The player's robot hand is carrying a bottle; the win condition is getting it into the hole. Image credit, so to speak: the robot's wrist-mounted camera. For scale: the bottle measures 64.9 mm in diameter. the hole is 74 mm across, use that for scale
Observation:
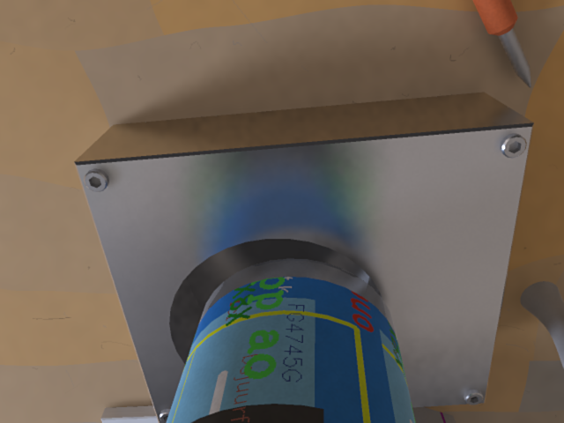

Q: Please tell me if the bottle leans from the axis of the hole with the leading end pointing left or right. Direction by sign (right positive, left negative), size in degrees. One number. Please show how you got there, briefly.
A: Leading end at (296, 335)
30 mm back along its center line: (292, 411)
If it were straight, that would be at (299, 411)
The difference has a component of 7.5 px left
At about 3.57 px/mm, that's 7.5 / 3.57 = 2.1 mm
Its rear end leans asin(2.1 / 30) = 4° that way, so its leading end points right
=> 4
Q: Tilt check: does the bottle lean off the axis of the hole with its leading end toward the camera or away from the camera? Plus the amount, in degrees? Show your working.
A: Leading end at (296, 335)
30 mm back along its center line: (292, 411)
If it were straight, that would be at (299, 411)
The difference has a component of 0.0 px away from the camera
At about 2.42 px/mm, that's 0.0 / 2.42 = 0.0 mm
Its rear end leans asin(0.0 / 30) = 0° that way
=> 0°
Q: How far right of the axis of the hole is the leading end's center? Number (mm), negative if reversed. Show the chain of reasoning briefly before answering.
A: Leading end at (296, 335), hole at (278, 330)
Gap along the axis ≈ 2.3 mm
Pushed straight in, it lands at (296, 330)
Its miss has a component of 18.1 px right
Scale that way ≈ 2.93 px/mm
Offset = 18.1 / 2.93 = 6.2 mm
=> 6.2
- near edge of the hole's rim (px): (275, 238)
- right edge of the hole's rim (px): (386, 328)
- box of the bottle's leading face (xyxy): [207, 260, 387, 397]
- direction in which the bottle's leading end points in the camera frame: [0.07, -0.47, 0.88]
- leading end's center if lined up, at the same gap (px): (278, 335)
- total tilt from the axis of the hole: 4°
